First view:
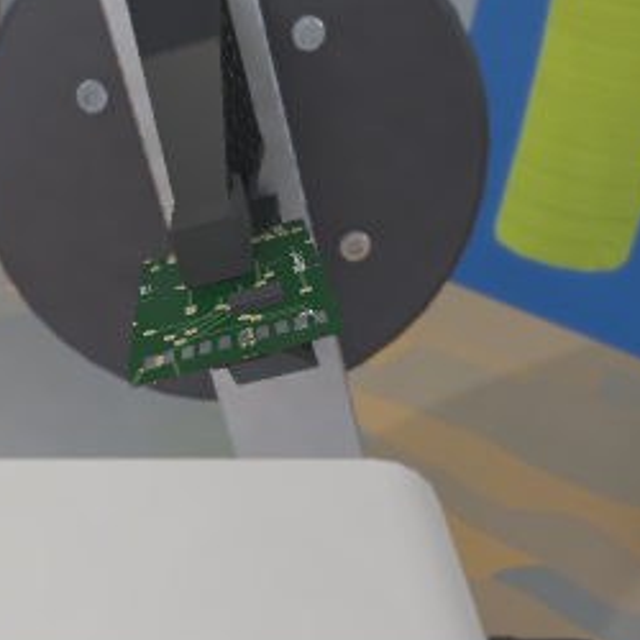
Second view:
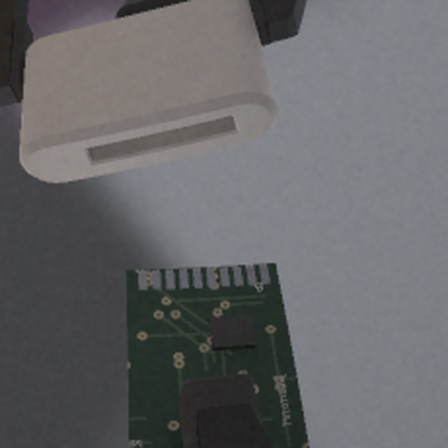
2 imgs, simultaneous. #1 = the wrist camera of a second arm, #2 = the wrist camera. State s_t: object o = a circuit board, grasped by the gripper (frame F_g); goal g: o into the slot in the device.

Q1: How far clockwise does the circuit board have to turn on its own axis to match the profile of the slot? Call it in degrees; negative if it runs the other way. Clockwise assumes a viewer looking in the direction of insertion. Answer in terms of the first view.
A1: -16
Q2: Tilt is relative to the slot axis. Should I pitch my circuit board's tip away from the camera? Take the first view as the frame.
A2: Yes.
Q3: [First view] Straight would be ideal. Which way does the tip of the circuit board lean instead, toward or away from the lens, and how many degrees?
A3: Toward the lens, 7°
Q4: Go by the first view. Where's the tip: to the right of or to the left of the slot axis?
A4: right
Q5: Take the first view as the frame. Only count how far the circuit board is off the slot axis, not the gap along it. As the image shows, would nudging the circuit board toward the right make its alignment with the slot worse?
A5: Yes
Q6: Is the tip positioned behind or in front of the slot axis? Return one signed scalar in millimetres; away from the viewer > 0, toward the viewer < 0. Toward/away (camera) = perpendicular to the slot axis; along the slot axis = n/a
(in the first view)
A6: -4.4
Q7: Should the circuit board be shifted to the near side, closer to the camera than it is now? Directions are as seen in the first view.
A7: No
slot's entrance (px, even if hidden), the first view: (207, 520)
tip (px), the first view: (235, 354)
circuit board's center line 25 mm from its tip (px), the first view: (227, 284)
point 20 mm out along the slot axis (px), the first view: (203, 407)
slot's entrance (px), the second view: (161, 141)
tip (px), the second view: (201, 269)
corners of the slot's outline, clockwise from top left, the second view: (86, 149), (233, 116), (237, 131), (93, 163)
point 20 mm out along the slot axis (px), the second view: (172, 243)
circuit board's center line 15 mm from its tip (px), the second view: (210, 353)
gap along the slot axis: 22.8 mm
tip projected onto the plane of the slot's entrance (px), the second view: (186, 153)
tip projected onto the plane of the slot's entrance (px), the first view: (245, 475)
